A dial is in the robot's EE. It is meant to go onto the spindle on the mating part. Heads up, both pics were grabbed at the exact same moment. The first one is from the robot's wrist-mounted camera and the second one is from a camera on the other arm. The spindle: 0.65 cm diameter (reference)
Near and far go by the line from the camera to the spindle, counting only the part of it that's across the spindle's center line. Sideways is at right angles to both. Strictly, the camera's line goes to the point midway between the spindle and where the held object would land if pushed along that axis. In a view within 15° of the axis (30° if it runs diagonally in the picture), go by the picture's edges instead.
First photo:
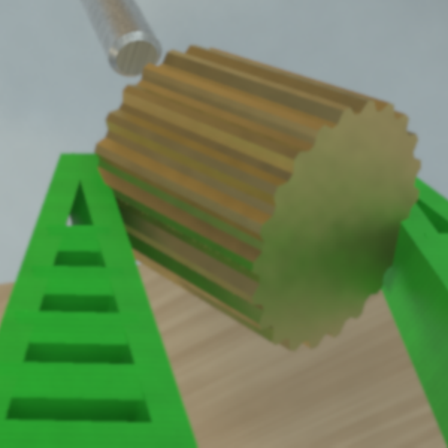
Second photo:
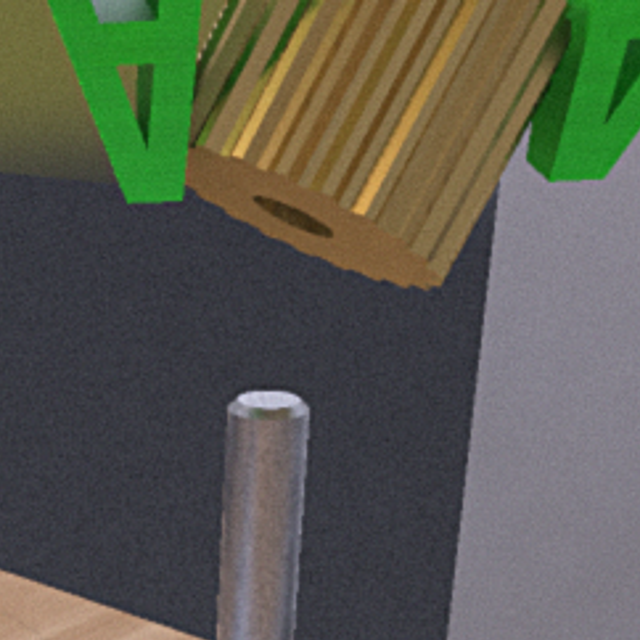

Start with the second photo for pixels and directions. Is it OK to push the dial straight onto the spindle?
Not yet. Tilt the dial's tail end 25° left and 21° toward the camera, pivoting on its leading end. Move the dial 1.1 mm left and 2.7 mm away from the camera. Then slide it straight on.
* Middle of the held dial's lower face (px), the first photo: (173, 152)
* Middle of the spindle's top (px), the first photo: (136, 57)
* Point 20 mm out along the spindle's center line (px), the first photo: (189, 159)
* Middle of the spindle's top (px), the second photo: (268, 399)
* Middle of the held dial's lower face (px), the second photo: (293, 217)
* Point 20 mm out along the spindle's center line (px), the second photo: (283, 146)
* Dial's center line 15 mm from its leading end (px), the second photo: (391, 32)
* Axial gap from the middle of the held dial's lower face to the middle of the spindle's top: 15.1 mm
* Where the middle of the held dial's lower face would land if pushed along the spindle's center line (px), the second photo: (281, 409)
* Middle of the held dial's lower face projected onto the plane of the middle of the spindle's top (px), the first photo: (135, 77)
